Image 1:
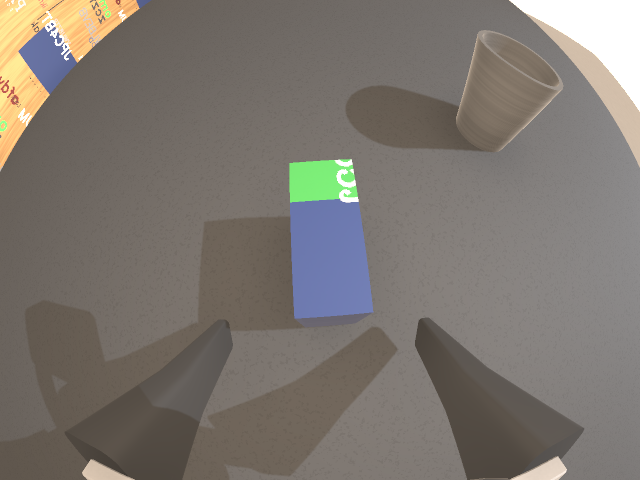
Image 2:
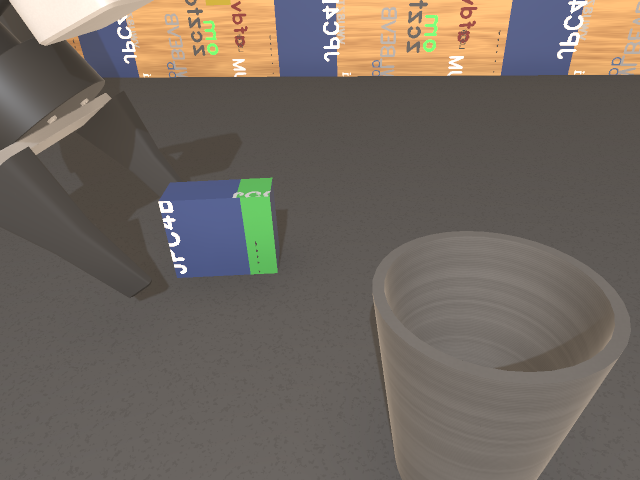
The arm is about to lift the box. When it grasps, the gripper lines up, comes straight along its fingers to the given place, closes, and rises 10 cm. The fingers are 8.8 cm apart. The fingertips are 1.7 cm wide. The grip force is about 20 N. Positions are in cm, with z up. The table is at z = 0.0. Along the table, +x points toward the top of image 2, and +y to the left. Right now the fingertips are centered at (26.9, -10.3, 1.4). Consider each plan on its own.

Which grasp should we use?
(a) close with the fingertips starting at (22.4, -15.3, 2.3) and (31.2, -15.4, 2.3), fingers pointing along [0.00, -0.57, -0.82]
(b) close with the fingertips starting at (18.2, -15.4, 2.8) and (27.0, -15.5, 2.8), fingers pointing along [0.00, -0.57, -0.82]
(a)

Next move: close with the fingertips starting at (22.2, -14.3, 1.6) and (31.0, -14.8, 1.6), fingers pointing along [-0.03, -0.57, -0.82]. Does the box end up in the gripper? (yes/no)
yes

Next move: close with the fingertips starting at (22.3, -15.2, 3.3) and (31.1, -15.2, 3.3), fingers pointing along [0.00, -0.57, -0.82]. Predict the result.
It's held firmly, and lifts cleanly.
